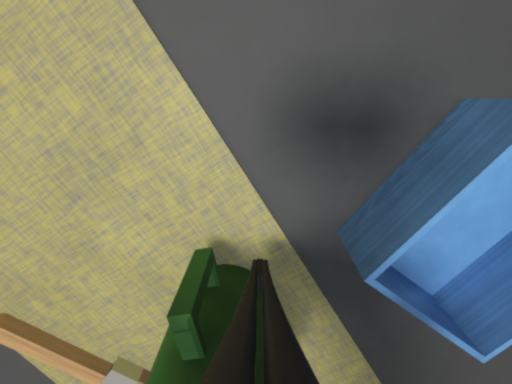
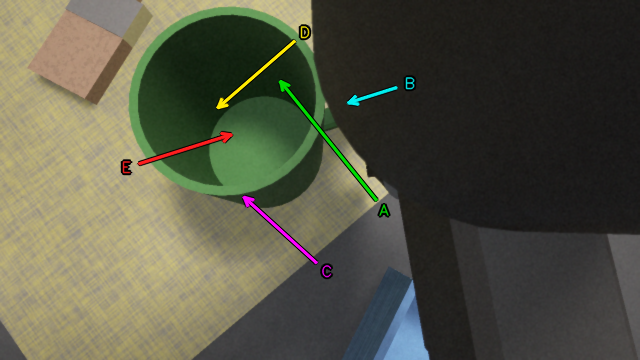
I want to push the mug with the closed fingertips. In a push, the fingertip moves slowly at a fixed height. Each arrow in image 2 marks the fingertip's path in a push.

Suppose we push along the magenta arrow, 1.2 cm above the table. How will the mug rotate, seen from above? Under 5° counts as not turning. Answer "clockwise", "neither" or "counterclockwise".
clockwise
